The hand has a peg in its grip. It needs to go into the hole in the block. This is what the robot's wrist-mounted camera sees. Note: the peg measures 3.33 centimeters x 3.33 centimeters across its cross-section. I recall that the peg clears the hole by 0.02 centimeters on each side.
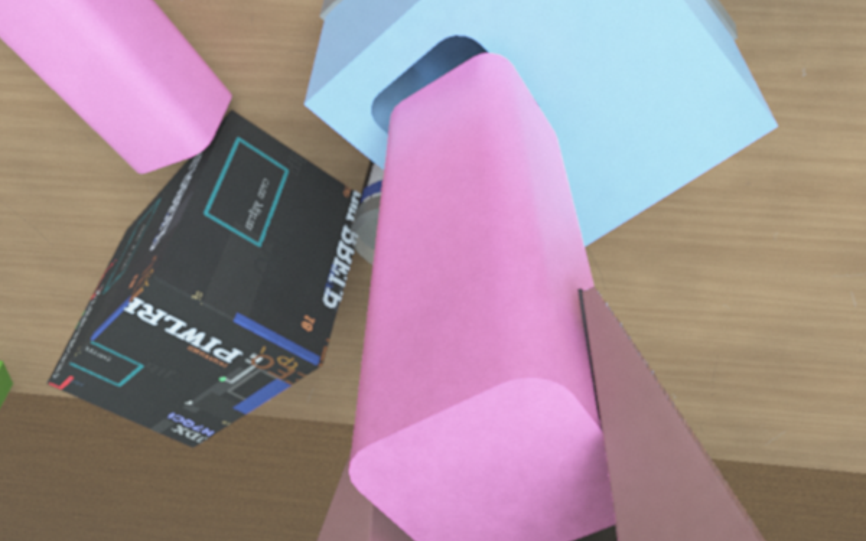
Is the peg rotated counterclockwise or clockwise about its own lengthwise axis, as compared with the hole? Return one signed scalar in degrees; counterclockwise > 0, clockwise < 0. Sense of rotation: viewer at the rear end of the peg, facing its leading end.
-9.9
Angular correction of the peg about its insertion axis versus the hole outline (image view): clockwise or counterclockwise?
counterclockwise
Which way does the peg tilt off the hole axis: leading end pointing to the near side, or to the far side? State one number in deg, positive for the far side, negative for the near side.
7.3
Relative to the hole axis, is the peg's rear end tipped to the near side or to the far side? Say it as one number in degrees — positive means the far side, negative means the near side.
-7.3
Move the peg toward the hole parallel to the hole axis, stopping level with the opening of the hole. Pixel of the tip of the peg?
(474, 120)
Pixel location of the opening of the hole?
(456, 113)
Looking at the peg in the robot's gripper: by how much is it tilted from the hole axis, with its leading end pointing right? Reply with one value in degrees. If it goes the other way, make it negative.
-0.8
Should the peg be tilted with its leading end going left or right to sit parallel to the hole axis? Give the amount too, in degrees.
0.8 degrees right
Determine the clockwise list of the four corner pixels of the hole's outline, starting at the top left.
(359, 109), (460, 23), (551, 117), (452, 190)
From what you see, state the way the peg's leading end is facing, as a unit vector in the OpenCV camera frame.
[-0.02, -0.60, 0.80]
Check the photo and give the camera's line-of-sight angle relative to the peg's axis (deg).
26.8
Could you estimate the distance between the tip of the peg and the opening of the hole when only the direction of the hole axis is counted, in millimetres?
6.3
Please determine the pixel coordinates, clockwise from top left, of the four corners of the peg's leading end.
(378, 115), (498, 42), (567, 152), (454, 215)
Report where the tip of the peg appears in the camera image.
(474, 134)
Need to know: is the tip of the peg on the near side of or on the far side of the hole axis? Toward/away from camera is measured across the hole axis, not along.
far side
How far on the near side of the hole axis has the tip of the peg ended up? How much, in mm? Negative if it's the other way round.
-2.1
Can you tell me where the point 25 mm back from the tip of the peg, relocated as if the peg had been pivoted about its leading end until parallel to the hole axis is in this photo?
(477, 198)
